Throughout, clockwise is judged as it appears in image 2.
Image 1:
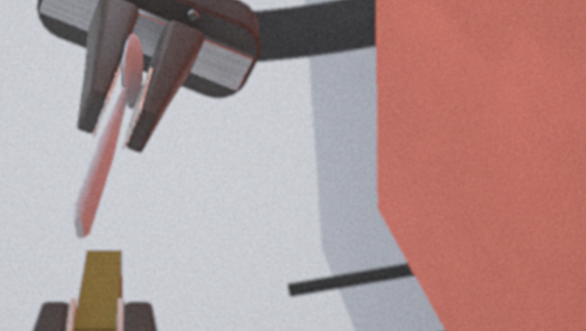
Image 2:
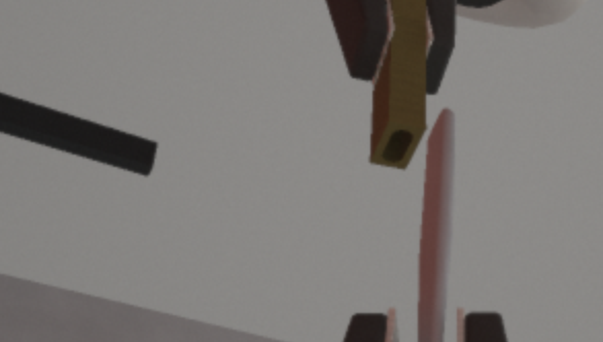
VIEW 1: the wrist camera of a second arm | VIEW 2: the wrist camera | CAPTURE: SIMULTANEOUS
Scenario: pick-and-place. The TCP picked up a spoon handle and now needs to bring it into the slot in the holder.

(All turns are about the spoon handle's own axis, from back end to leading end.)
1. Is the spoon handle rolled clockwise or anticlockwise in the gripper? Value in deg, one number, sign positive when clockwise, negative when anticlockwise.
26.1
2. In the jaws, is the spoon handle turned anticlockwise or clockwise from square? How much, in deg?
clockwise, 26.1°
